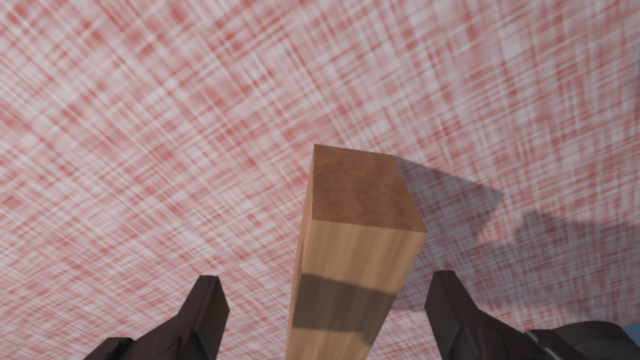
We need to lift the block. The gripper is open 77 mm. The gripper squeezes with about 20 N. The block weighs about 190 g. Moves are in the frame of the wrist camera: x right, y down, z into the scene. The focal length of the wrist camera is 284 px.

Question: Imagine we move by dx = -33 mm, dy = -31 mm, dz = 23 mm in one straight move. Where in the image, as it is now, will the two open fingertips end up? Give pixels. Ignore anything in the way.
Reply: (168, 207) and (336, 203)

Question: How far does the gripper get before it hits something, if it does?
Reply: About 18 mm

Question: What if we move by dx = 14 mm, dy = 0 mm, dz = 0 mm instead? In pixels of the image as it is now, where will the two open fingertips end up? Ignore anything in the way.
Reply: (262, 293) and (466, 288)

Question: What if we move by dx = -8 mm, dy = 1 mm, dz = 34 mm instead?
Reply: (231, 267) and (385, 264)
